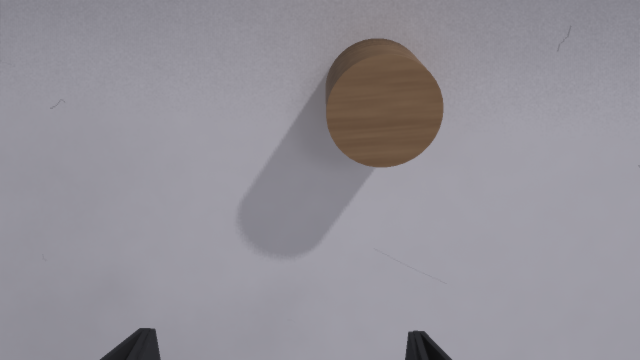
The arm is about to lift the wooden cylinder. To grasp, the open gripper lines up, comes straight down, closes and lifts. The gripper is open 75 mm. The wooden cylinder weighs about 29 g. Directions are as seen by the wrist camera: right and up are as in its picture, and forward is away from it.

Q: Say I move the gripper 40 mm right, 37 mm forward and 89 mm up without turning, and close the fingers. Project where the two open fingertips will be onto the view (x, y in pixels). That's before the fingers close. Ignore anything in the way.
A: (296, 79) and (493, 82)

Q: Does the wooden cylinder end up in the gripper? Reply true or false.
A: true

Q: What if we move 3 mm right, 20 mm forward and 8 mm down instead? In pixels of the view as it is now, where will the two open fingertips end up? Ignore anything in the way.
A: (187, 350) and (404, 352)

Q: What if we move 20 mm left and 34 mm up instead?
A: (93, 236) and (340, 239)

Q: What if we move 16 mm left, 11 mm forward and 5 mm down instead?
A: (121, 350) and (350, 352)

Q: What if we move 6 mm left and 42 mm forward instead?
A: (180, 311) and (372, 313)

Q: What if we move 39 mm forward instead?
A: (192, 313) and (387, 315)

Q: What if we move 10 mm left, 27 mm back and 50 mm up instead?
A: (81, 184) and (384, 188)
